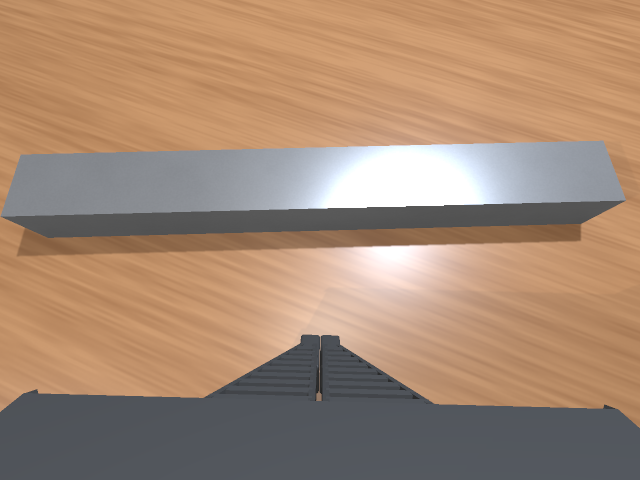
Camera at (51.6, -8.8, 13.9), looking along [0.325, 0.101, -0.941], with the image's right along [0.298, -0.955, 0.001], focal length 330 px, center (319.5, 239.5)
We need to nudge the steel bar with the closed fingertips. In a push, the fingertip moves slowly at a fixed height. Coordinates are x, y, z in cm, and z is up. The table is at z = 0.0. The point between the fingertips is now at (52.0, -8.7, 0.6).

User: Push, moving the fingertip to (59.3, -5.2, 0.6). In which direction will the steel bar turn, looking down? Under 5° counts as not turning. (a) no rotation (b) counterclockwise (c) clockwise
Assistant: c
